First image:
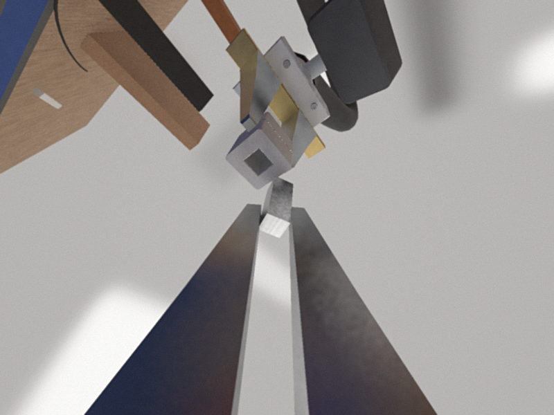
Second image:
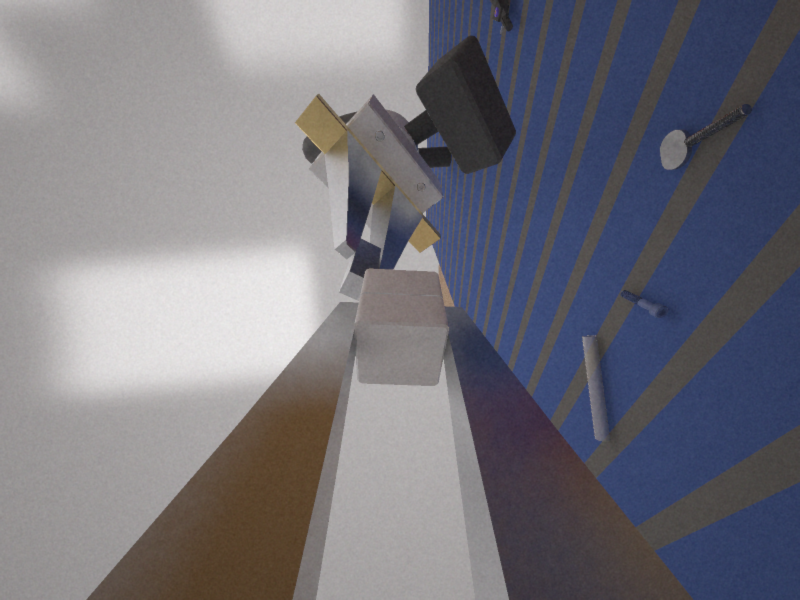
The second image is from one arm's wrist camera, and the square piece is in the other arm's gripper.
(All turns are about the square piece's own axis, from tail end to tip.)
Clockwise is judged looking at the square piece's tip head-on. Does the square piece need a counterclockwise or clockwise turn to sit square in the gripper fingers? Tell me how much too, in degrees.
Clockwise, 20 deg

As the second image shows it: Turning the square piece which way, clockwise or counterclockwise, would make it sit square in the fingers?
Clockwise

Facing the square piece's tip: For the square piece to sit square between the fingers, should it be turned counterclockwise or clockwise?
Clockwise

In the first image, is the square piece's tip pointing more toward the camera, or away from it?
Away
